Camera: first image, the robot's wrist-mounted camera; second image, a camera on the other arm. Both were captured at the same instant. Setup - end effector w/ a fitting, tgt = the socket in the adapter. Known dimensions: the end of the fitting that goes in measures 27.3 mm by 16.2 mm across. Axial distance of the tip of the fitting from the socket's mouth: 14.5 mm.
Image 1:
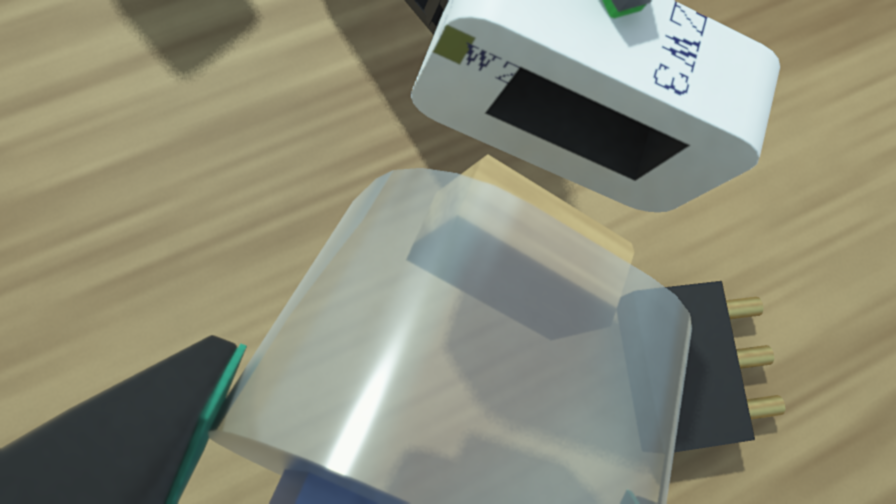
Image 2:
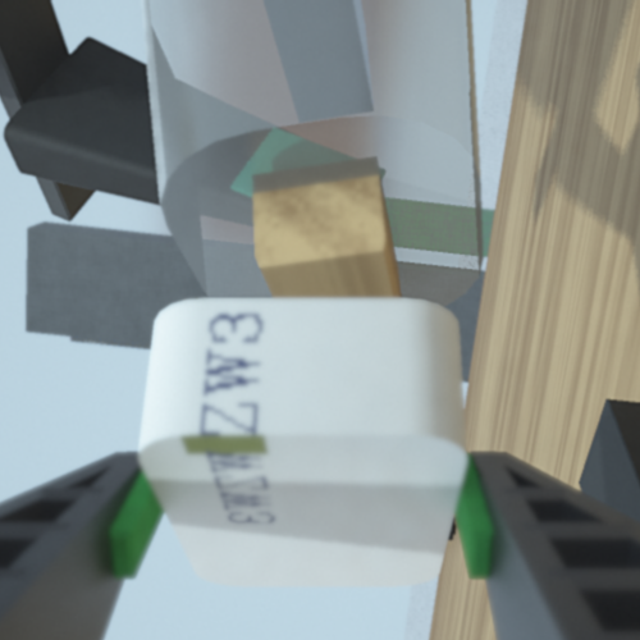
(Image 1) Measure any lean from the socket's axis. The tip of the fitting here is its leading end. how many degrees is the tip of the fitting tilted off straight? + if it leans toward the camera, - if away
-5°
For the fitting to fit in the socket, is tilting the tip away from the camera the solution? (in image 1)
No
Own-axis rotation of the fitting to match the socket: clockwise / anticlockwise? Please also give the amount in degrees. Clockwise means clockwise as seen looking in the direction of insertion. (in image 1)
8 degrees anticlockwise
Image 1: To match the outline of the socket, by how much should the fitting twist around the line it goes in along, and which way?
Anticlockwise, 8°.
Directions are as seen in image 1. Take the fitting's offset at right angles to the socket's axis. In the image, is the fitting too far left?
Yes
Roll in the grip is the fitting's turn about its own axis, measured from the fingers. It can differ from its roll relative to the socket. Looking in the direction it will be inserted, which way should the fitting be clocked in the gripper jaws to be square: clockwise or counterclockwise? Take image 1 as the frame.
Counterclockwise
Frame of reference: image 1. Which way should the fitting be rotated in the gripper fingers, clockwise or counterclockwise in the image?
Counterclockwise
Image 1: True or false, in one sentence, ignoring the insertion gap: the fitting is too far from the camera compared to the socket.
True, it is too far from the camera.
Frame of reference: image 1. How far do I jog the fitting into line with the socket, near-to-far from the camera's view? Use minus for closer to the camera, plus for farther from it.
-3.6 mm
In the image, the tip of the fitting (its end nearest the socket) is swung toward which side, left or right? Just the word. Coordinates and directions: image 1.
right
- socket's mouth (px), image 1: [582, 128]
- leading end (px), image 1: [535, 214]
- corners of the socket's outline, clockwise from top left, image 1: [520, 66], [690, 145], [635, 181], [484, 113]
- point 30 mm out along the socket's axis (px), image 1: [526, 306]
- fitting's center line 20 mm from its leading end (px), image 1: [490, 330]
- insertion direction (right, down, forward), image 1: [0.32, -0.89, 0.31]
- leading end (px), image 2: [337, 310]
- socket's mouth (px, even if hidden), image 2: [303, 411]
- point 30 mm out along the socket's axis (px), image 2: [309, 228]
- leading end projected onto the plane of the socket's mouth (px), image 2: [336, 405]
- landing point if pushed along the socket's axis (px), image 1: [561, 134]
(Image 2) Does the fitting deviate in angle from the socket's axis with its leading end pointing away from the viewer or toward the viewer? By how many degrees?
4 degrees away
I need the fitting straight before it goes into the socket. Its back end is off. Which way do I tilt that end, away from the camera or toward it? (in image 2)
Away from the camera.
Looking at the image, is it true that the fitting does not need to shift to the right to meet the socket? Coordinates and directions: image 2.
Yes
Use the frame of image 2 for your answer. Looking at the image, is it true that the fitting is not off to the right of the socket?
No
